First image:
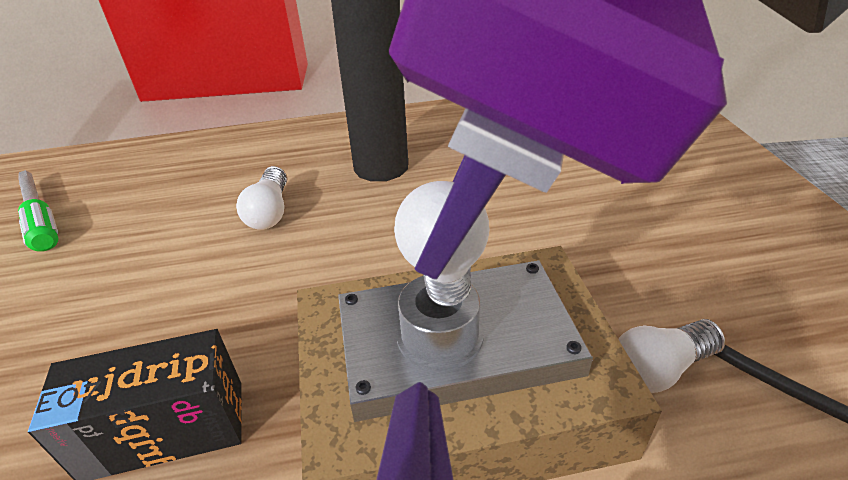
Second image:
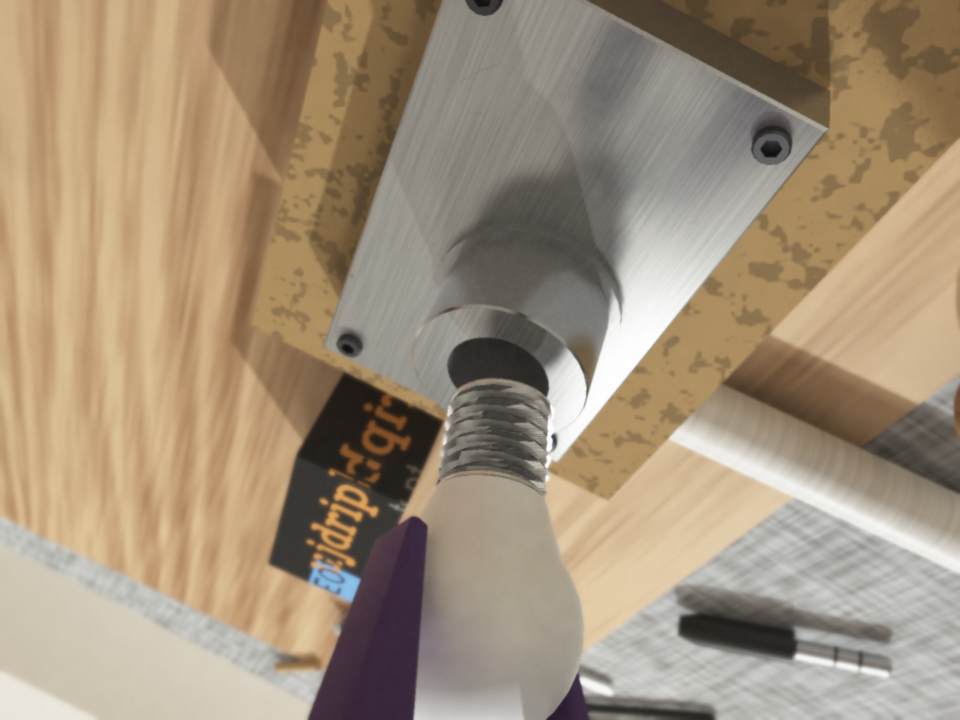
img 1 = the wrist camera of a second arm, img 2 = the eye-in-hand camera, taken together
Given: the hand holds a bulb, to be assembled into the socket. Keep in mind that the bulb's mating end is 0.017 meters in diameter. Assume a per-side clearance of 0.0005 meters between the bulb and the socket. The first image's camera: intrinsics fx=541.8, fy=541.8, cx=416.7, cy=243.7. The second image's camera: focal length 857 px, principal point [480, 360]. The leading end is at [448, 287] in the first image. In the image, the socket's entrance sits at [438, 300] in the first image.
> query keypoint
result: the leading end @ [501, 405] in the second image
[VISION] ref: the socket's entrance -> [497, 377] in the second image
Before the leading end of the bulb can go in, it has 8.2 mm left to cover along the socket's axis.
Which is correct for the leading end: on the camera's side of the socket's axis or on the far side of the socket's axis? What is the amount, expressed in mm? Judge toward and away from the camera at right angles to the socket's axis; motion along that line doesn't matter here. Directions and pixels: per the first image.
1.1 mm to the camera's side
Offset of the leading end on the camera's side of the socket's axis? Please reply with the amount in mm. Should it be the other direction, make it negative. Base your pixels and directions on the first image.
1.1
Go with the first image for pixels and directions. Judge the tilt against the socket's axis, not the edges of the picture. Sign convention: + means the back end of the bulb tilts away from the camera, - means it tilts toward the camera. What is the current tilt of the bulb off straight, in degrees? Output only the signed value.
-13.8
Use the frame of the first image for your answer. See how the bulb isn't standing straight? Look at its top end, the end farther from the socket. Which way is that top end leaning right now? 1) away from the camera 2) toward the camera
2
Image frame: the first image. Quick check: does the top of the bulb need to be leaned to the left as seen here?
No.
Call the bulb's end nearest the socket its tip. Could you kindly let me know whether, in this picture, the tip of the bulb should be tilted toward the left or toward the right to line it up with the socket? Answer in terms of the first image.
The tip should be tilted toward the left.
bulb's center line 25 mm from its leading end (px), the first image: [444, 248]
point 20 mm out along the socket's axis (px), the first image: [437, 261]
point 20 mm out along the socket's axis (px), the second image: [461, 467]
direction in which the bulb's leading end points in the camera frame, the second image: [0.12, -0.81, 0.57]
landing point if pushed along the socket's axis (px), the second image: [515, 370]
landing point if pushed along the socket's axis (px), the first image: [449, 302]
